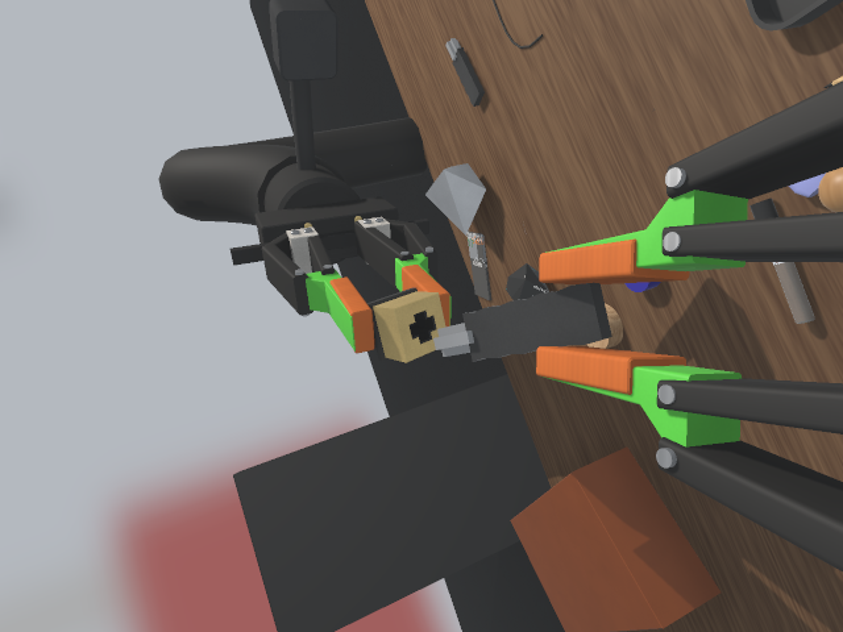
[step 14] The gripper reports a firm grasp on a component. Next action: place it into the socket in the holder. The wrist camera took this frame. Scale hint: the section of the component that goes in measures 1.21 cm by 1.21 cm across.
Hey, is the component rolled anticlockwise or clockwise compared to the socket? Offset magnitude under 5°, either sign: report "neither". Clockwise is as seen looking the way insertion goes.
Clockwise

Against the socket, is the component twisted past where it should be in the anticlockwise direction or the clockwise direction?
clockwise

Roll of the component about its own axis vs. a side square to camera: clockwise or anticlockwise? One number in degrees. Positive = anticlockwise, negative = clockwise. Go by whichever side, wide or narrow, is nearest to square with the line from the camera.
0

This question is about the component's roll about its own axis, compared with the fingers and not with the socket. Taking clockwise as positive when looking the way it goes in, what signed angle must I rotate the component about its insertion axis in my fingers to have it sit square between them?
7°

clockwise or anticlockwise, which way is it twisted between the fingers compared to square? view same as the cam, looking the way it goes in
anticlockwise

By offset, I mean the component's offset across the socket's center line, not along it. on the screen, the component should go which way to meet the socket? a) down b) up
b

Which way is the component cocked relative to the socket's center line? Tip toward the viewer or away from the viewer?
Toward

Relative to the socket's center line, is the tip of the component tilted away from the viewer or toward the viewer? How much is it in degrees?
Toward, 3°

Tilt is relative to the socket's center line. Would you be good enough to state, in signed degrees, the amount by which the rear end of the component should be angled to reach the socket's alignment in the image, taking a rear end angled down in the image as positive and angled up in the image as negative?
+15°

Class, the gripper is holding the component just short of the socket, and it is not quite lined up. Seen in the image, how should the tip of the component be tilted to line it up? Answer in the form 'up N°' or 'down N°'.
up 15°

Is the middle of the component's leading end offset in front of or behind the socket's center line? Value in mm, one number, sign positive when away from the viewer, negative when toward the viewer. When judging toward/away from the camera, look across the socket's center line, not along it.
2.3
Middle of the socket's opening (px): (423, 327)
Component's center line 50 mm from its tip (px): (539, 322)
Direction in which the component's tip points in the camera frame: [-0.64, 0.18, 0.75]
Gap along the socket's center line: 14.0 mm
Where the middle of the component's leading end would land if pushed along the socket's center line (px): (425, 338)
